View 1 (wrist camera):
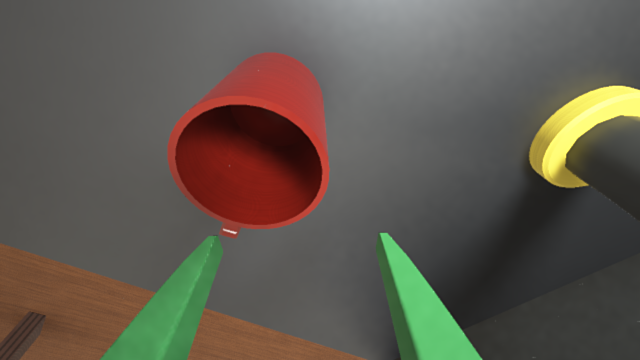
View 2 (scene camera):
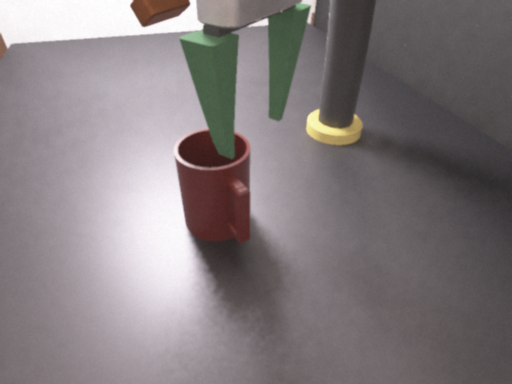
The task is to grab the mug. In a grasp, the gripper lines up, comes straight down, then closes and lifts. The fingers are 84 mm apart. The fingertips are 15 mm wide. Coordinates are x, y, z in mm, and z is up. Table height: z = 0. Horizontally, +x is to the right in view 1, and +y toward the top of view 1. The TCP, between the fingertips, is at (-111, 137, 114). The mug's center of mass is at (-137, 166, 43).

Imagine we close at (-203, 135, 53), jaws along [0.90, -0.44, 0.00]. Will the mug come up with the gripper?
No
